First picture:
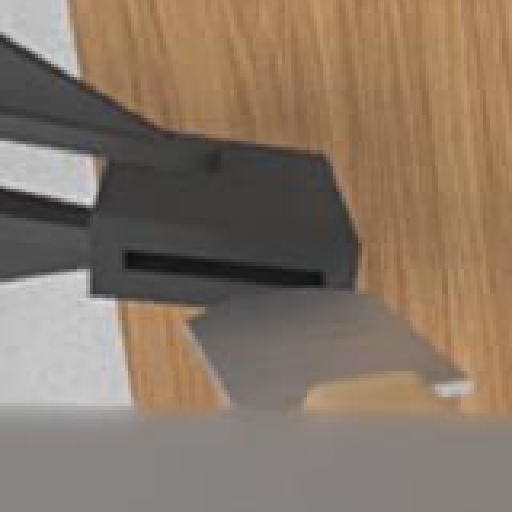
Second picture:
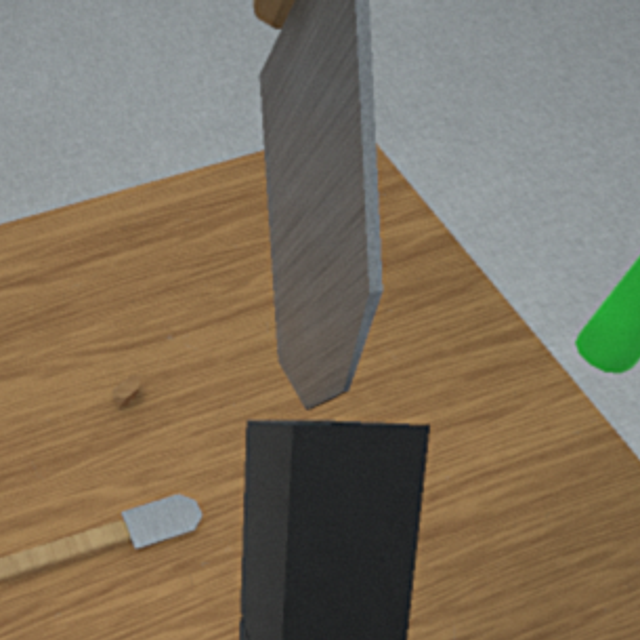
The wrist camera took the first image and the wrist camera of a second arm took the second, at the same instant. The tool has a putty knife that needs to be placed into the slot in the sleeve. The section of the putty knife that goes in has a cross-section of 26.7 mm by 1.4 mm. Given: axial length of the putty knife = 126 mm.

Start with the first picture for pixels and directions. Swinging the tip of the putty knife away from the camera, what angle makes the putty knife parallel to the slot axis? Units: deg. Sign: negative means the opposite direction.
-3
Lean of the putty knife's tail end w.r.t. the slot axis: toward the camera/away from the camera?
toward
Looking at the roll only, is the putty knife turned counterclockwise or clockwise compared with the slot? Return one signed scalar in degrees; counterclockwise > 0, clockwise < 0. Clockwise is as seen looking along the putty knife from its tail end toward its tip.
11
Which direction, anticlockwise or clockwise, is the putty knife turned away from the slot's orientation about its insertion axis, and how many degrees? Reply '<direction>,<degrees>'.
anticlockwise,11
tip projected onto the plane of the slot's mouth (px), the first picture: (270, 289)
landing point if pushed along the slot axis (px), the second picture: (324, 421)
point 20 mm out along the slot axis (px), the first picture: (230, 322)
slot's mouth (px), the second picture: (317, 422)
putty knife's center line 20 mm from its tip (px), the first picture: (306, 338)
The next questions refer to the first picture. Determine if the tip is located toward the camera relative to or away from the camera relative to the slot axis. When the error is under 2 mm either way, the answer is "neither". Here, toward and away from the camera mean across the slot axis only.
away
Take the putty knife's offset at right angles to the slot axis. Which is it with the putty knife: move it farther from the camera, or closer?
Move it closer to the camera, 3.3 mm.
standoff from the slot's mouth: 2.3 mm
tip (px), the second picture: (326, 401)
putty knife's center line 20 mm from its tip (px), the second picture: (316, 224)
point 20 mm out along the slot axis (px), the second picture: (330, 222)
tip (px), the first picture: (270, 295)
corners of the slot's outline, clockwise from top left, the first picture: (123, 249), (327, 271), (324, 291), (122, 269)
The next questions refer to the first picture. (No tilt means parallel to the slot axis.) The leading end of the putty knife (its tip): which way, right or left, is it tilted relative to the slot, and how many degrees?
Left, 10°
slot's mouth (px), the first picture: (227, 270)
